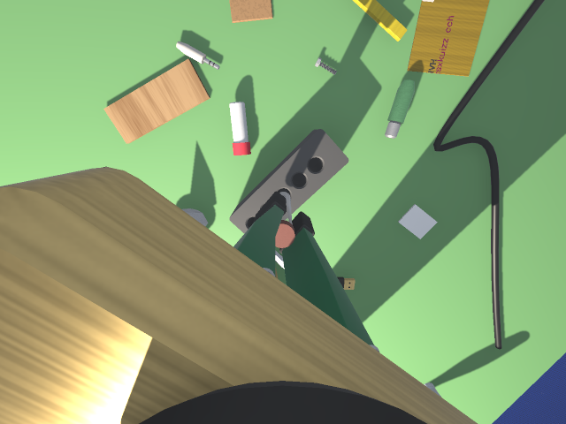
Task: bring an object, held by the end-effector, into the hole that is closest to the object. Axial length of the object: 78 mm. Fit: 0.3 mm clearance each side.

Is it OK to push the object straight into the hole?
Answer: Yes. It's lined up and straight, so slide it straight in.
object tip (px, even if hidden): [283, 198]
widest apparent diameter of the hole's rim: 14 px
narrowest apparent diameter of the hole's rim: 14 px
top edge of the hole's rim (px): [283, 188]
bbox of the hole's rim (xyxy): [276, 188, 290, 202]
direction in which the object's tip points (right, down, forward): [0.01, -0.31, 0.95]
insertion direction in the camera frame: [0.00, -0.31, 0.95]

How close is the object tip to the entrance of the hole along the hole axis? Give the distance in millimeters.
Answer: Hard to tell from nearly end-on: probably 0 to 20 mm. A side view would help.
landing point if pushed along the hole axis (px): [283, 195]
